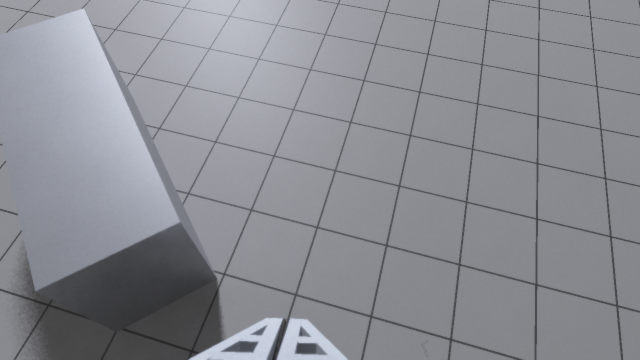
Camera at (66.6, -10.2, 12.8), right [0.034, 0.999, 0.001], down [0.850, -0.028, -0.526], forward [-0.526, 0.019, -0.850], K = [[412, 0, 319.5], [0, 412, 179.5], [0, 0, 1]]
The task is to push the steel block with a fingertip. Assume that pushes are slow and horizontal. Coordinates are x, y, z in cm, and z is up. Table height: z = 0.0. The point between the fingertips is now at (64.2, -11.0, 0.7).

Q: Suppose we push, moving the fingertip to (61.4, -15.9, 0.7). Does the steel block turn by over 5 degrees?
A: Yes.

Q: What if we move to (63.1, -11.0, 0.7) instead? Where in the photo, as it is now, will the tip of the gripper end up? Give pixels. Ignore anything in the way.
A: (286, 297)
